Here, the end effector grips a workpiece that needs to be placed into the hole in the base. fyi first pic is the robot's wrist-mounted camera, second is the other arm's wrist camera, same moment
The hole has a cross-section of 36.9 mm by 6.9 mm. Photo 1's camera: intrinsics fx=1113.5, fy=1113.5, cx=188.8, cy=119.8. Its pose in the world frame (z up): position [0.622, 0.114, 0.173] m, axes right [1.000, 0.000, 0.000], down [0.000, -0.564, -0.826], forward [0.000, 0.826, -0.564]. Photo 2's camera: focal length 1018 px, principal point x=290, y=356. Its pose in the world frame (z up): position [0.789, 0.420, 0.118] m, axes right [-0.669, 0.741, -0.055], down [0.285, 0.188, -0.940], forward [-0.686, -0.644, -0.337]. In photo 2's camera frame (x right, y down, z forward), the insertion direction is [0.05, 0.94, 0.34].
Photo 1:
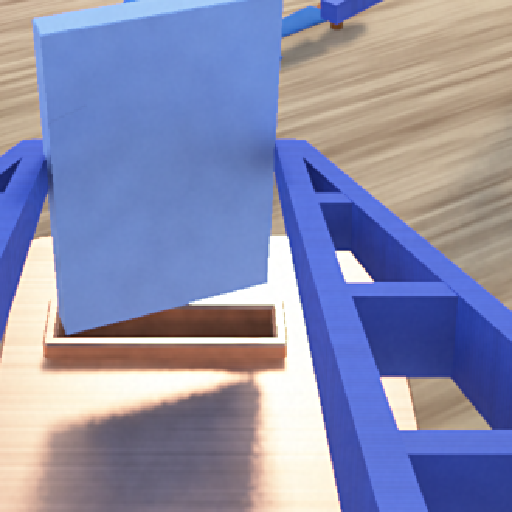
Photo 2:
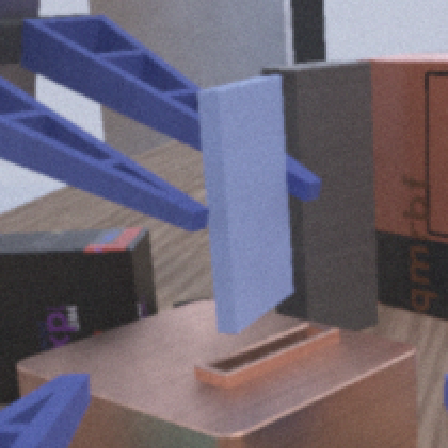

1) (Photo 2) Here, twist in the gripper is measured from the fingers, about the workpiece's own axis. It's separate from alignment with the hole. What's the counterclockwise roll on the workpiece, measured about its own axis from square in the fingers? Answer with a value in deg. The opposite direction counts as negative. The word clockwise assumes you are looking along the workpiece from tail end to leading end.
20
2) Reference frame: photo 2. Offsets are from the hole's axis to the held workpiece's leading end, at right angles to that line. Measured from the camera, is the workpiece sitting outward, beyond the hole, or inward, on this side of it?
Outward
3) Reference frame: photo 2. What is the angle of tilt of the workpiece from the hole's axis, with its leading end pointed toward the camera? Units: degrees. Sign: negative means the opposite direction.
0
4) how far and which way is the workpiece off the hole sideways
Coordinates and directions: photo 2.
2 mm left
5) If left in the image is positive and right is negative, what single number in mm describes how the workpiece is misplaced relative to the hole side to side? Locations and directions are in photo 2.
+2 mm
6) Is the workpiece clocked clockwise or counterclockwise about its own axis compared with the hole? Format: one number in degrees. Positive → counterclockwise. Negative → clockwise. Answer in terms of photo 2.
20
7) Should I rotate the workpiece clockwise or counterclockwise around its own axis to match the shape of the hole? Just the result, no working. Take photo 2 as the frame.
Clockwise
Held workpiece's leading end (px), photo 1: x=165, y=299
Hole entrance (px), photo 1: x=165, y=320
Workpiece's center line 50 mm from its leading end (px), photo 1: x=160, y=38
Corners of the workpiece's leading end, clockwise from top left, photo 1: x=58, y=315, x=256, y=265, x=268, y=284, x=66, y=335
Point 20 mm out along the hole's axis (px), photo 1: x=164, y=231
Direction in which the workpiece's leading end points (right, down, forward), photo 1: [0.00, 0.83, 0.56]
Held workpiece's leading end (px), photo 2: x=257, y=312
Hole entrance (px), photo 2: x=269, y=345
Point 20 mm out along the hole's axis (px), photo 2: x=264, y=267
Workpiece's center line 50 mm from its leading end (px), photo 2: x=243, y=106
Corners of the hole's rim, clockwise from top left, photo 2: x=206, y=364, x=308, y=323, x=328, y=328, x=226, y=370
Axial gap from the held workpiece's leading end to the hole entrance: 8 mm
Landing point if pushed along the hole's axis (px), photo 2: x=259, y=343
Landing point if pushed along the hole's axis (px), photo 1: x=165, y=334
